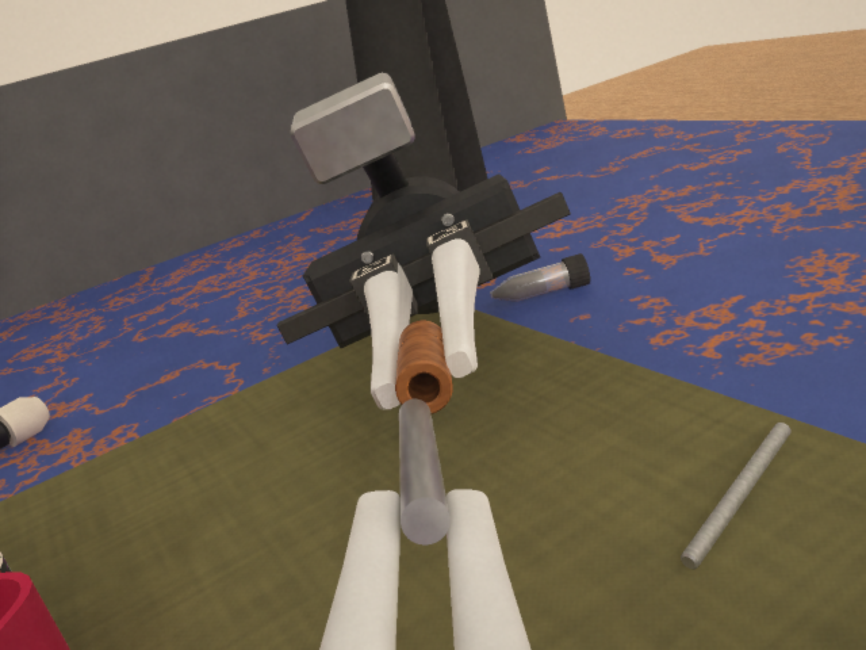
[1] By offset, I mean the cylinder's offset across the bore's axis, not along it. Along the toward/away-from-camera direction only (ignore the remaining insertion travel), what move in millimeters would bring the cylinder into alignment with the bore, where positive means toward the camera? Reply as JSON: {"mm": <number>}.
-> {"mm": 0.8}
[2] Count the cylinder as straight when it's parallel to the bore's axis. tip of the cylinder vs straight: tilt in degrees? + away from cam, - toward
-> +8°
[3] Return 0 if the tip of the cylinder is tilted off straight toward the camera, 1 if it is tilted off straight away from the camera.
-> 1
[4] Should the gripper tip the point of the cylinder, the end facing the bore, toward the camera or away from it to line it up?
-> Toward the camera
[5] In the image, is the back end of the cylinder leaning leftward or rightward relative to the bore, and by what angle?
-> Rightward, 2°
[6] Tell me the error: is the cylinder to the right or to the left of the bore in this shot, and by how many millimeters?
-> To the left, 2.0 millimeters
